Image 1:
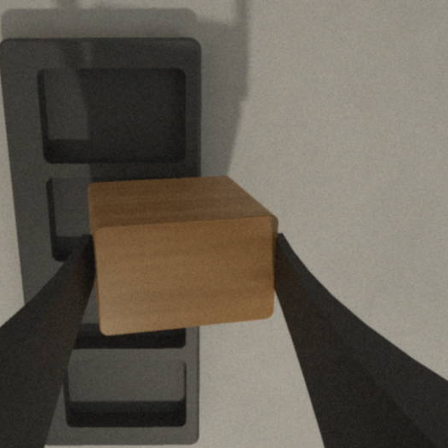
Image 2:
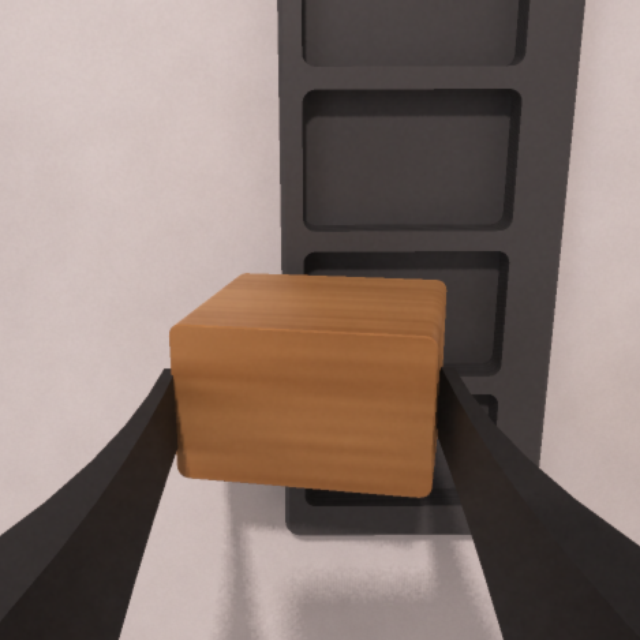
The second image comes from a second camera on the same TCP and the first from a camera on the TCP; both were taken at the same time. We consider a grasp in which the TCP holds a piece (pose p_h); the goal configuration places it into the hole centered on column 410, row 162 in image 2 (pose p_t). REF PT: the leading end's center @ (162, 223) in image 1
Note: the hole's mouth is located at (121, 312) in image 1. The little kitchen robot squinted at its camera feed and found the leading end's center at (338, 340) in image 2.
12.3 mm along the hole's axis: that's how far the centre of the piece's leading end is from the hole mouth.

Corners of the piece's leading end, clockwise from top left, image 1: (87, 182), (231, 175), (229, 259), (92, 270)
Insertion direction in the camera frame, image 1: [0.00, -0.32, 0.95]
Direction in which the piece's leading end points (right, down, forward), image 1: [-0.20, -0.32, 0.93]
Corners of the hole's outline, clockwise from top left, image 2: (302, 89), (523, 88), (511, 230), (303, 231)
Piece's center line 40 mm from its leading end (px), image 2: (307, 398)
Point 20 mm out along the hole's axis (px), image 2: (421, 170)
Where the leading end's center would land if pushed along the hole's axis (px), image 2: (337, 326)
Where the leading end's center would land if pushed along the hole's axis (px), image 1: (163, 213)
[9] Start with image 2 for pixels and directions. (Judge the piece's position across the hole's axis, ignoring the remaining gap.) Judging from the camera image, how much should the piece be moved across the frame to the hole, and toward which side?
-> 17.0 mm toward the right
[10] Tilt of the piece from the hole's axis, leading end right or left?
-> Right
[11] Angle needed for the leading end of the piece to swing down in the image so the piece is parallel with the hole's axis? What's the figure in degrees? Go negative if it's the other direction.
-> -0.6
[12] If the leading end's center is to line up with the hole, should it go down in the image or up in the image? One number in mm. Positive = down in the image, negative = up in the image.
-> -41.1
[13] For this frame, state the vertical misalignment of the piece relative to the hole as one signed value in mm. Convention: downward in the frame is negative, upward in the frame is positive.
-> -41.1 mm
